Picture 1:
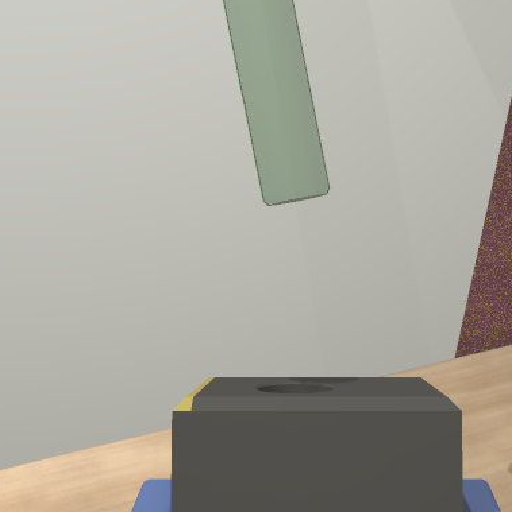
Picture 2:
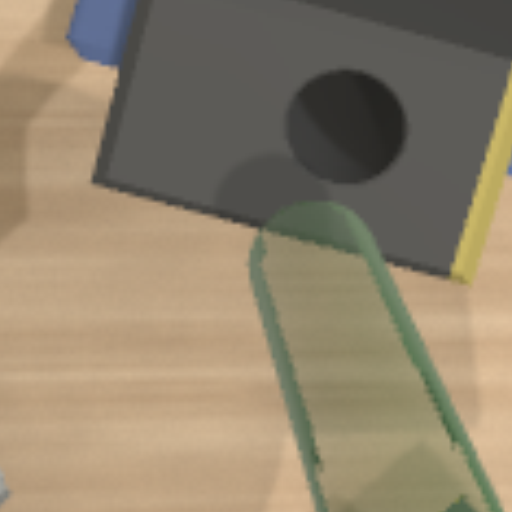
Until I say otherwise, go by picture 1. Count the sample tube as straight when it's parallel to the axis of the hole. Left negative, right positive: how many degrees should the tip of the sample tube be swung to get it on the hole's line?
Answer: -11°
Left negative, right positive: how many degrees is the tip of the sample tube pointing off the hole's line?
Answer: 11°
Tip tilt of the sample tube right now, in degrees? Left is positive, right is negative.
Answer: -11°
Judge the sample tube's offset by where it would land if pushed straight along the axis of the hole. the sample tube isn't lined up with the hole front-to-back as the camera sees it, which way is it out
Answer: back, away from the camera
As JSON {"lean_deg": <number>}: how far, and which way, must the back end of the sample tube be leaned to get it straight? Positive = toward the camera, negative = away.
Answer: {"lean_deg": -5}
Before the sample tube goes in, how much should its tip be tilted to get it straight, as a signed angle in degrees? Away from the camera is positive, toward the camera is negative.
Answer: -5°
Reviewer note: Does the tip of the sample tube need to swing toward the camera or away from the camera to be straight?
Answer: The tip needs to swing 5° toward the camera.
